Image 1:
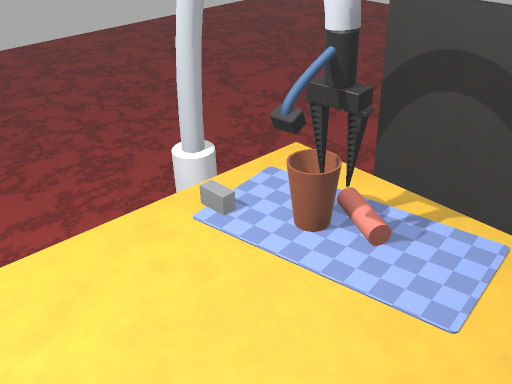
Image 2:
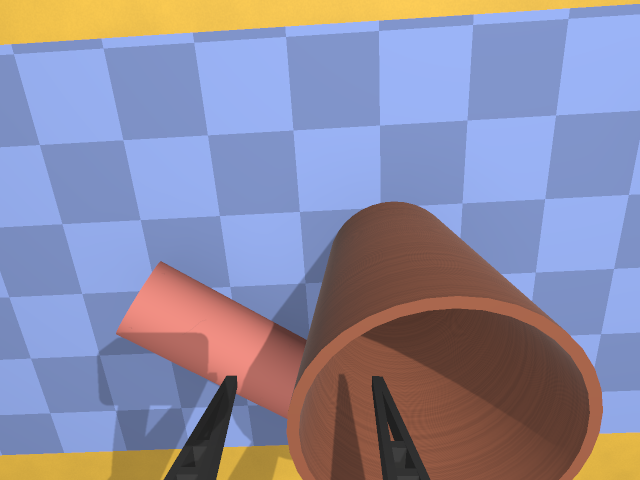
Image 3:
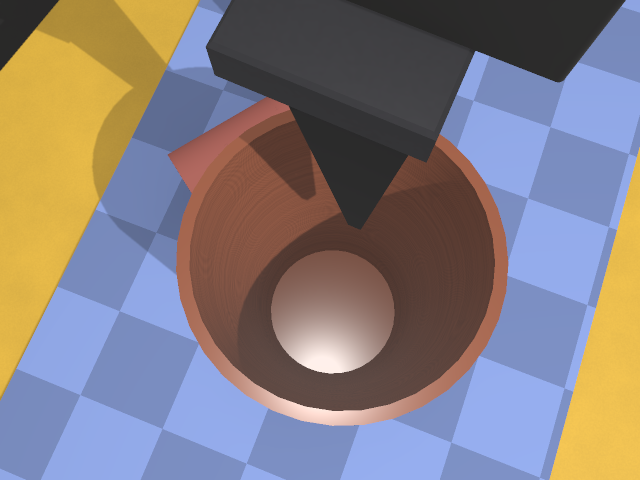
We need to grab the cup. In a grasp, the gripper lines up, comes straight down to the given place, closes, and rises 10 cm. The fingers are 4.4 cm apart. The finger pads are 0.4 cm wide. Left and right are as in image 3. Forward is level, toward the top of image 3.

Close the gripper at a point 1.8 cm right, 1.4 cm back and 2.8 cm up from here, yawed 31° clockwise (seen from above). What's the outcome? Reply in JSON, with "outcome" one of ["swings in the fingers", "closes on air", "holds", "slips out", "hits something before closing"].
{"outcome": "closes on air"}
